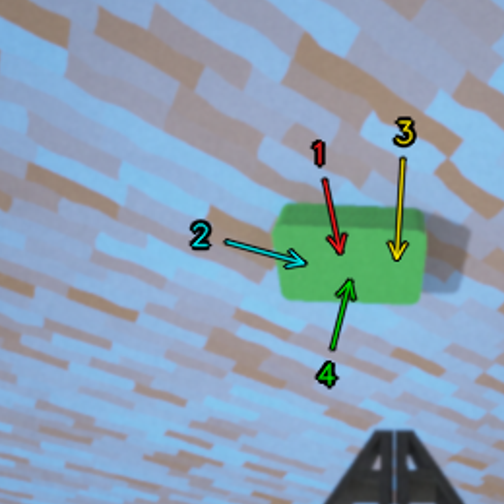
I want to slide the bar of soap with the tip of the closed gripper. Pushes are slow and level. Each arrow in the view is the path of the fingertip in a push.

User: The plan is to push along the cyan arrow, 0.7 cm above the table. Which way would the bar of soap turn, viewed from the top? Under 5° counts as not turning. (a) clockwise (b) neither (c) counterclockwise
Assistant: c
